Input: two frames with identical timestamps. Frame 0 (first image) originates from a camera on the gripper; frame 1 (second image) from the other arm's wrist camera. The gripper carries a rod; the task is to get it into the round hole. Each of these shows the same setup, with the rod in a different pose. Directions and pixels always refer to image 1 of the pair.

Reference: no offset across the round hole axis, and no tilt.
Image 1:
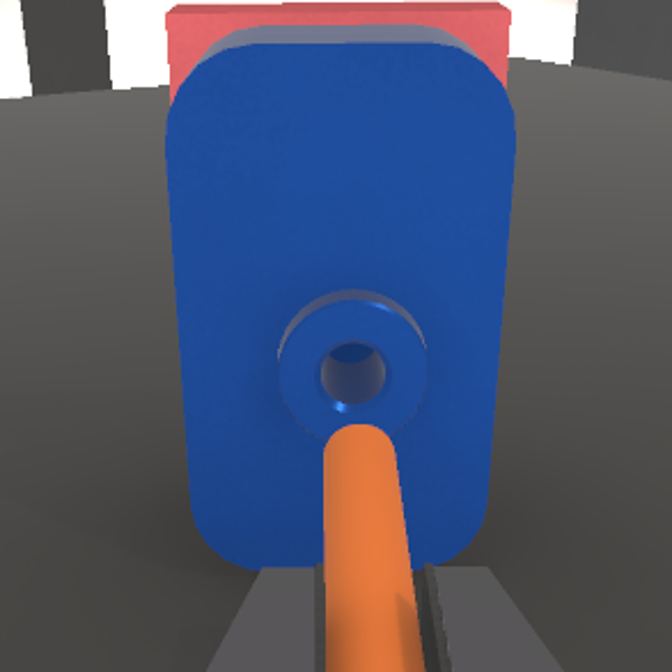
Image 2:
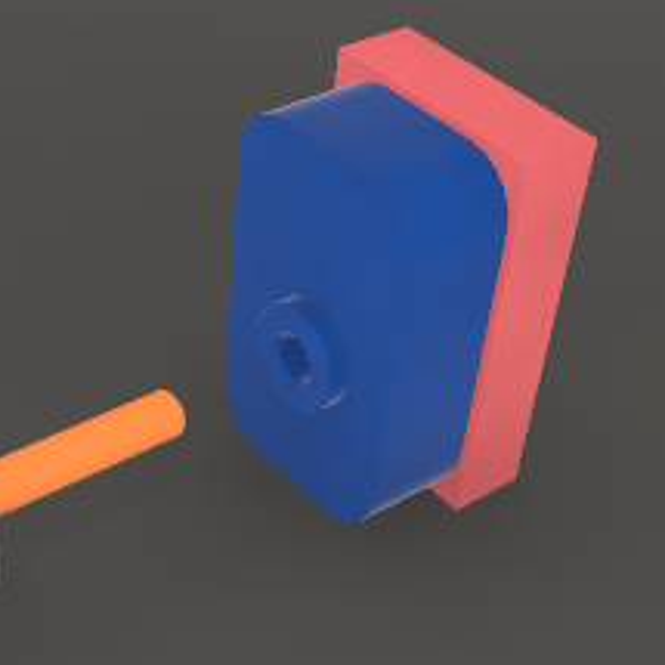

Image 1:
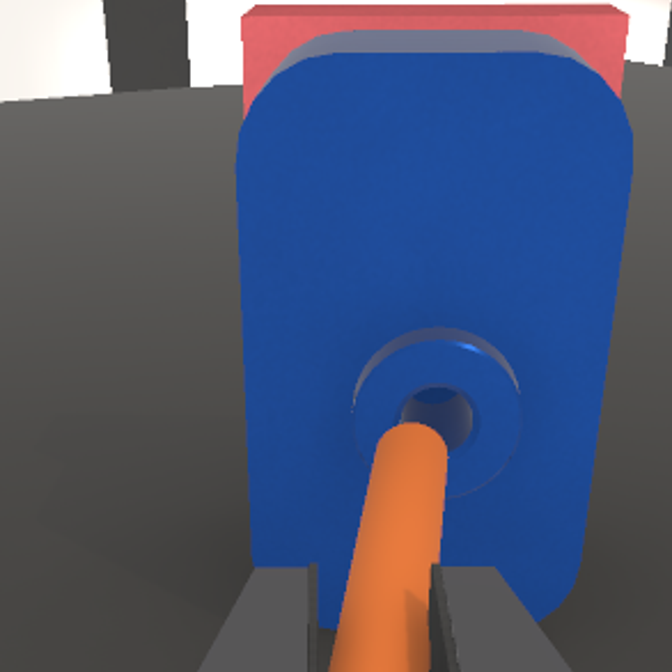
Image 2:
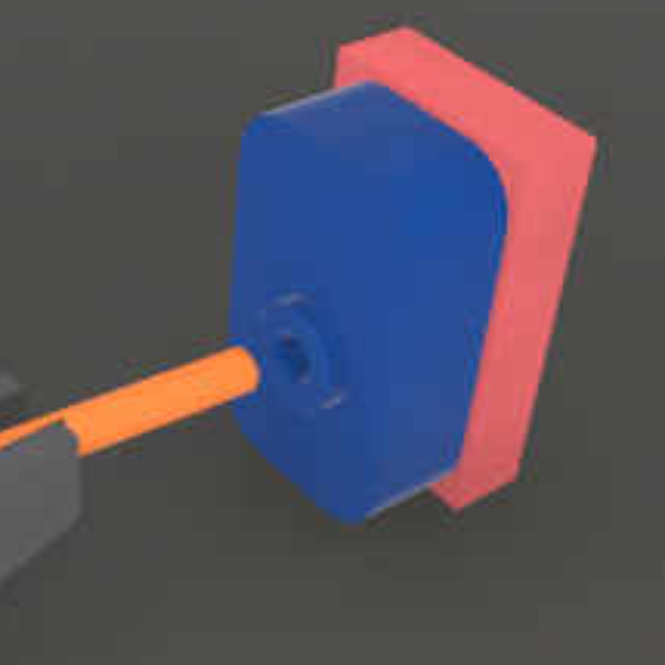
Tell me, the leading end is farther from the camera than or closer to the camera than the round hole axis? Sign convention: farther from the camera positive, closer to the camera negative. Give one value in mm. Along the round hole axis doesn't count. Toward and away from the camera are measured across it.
0.4
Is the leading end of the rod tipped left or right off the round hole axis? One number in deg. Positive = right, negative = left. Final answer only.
4
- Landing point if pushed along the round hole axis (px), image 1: [411, 428]
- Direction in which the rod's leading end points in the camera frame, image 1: [0.13, -0.54, 0.83]
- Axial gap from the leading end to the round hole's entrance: 7.2 mm
